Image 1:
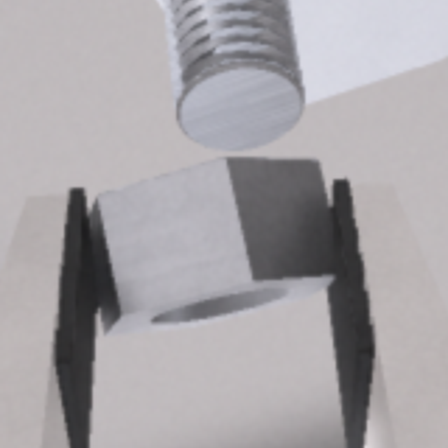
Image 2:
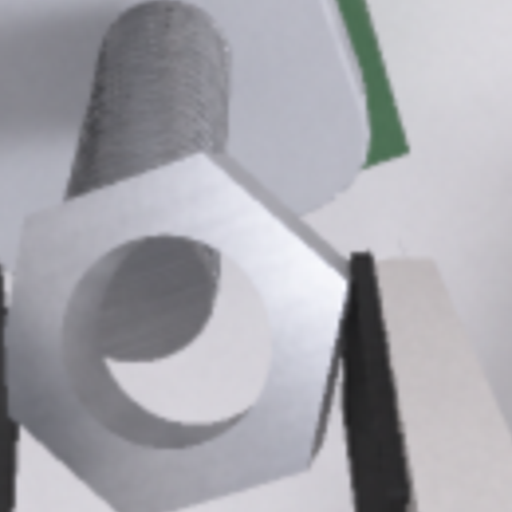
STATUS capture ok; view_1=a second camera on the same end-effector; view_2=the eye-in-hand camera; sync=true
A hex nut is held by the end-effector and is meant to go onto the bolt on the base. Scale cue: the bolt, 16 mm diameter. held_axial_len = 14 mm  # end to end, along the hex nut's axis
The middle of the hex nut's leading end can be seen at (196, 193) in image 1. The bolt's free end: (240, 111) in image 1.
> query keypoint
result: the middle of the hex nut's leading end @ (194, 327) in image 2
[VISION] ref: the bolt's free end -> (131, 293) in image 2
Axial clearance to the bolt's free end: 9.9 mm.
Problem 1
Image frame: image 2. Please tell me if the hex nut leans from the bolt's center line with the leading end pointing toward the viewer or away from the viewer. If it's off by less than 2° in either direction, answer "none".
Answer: Away

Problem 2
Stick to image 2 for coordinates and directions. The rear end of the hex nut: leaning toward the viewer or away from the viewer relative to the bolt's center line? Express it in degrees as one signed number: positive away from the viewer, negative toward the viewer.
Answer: -23

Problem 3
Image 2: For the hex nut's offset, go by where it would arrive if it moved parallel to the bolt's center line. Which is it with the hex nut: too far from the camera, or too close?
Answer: Too close to the camera, 2.9 mm.

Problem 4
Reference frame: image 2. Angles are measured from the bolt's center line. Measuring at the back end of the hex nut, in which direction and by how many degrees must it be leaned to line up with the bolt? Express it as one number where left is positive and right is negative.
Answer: -10°
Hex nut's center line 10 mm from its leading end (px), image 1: (214, 276)
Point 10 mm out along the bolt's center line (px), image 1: (249, 177)
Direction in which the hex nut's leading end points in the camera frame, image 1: [-0.21, -0.97, 0.11]
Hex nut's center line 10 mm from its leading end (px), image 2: (173, 338)
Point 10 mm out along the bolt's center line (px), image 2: (123, 348)
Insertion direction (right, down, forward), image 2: [0.07, -0.57, 0.82]
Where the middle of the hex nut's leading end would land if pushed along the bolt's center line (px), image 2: (198, 272)
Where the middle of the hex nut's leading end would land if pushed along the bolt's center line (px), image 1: (189, 127)

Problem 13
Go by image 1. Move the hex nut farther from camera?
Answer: No
